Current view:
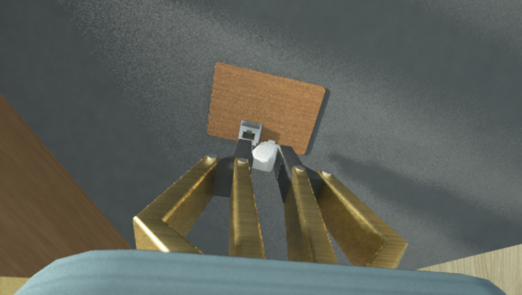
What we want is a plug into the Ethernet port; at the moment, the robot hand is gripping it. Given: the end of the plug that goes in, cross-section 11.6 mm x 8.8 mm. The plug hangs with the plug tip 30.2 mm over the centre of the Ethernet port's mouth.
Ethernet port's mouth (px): (248, 135)
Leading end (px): (270, 146)
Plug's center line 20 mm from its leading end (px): (267, 152)
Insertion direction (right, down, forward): [0.04, -0.33, 0.94]
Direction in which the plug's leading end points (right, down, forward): [0.18, -0.21, 0.96]
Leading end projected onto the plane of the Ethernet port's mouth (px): (270, 136)
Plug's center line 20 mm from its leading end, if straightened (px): (271, 156)
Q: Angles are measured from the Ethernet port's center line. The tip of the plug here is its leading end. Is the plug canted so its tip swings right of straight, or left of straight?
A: Right
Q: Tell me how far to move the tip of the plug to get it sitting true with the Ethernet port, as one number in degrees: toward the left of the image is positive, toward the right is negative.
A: 9.3°
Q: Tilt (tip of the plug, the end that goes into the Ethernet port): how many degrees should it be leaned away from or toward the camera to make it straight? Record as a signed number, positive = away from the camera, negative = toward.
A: -5.9°
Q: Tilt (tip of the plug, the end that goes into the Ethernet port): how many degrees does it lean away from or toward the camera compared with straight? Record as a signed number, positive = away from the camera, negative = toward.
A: 5.9°
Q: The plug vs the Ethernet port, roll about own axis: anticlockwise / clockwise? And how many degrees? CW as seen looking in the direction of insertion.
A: 2.1 degrees anticlockwise
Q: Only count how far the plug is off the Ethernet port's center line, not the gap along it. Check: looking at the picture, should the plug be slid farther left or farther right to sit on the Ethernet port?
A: Farther left
